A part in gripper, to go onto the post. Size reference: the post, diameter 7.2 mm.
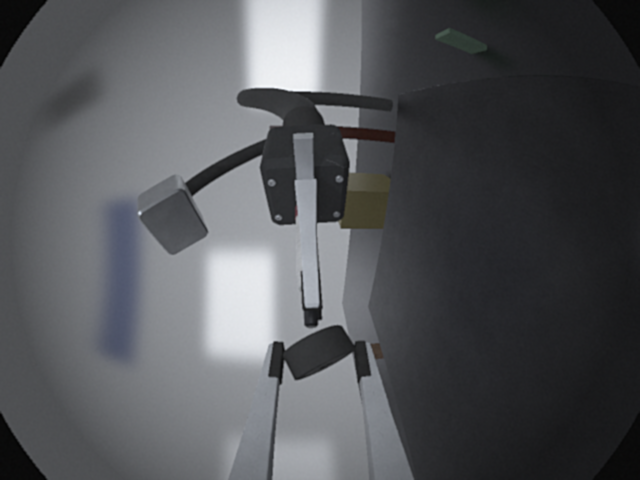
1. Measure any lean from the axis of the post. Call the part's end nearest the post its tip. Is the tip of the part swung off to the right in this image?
No.
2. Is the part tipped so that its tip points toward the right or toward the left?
Its tip points toward the left.
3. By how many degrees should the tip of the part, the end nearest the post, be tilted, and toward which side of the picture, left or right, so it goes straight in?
23.9° to the right
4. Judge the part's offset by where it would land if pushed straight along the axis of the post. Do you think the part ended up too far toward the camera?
No
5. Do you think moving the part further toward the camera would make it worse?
No
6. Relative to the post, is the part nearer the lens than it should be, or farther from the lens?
Farther
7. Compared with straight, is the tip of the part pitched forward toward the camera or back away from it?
The tip is pitched back away from the camera.
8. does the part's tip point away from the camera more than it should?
yes
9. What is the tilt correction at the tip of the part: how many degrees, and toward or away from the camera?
2.8° toward the camera
